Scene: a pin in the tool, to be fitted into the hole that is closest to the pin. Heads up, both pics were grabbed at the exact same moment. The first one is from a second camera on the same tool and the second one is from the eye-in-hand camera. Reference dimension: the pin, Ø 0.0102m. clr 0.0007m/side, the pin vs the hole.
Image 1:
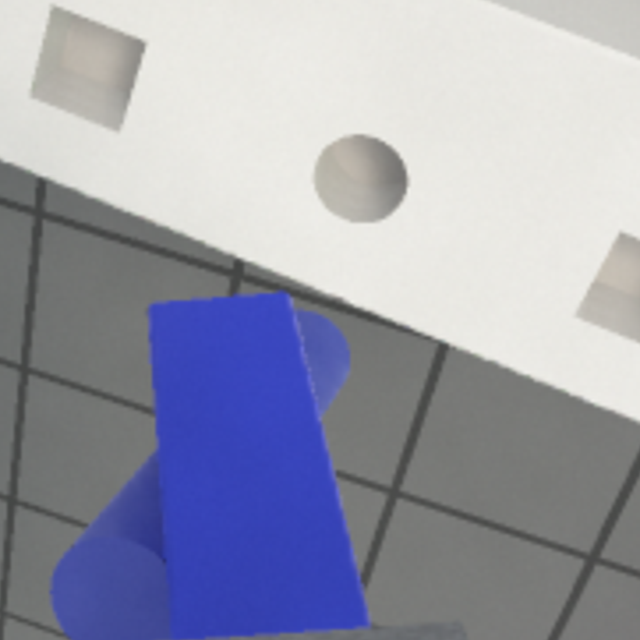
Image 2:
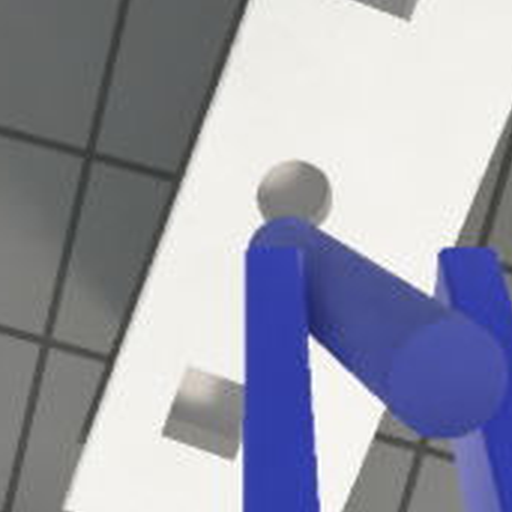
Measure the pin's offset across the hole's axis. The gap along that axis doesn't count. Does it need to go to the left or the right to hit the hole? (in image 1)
left
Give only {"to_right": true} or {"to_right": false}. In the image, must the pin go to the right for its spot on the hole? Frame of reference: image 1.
{"to_right": false}
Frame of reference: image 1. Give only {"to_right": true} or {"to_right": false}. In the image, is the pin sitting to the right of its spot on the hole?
{"to_right": true}
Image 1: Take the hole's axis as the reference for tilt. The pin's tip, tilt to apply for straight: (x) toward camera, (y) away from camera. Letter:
x
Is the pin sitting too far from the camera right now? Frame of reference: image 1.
Yes
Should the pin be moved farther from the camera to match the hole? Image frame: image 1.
No
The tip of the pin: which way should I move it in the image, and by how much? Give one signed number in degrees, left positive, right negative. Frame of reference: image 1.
5°
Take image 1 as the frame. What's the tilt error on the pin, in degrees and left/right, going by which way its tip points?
5° right
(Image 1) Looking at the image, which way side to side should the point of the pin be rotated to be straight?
Left
